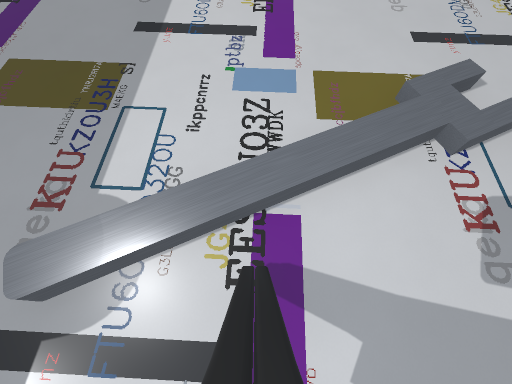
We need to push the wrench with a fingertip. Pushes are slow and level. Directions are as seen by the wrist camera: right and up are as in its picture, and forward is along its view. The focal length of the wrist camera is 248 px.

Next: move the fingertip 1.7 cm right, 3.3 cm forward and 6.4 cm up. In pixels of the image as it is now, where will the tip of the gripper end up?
[284, 146]

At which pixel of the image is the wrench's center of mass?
[323, 157]

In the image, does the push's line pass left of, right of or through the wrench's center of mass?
Left of it

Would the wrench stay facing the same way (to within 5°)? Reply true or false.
false

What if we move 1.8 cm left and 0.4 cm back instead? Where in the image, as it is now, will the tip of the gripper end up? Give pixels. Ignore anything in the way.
[212, 279]

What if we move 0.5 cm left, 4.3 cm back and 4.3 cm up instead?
[234, 171]
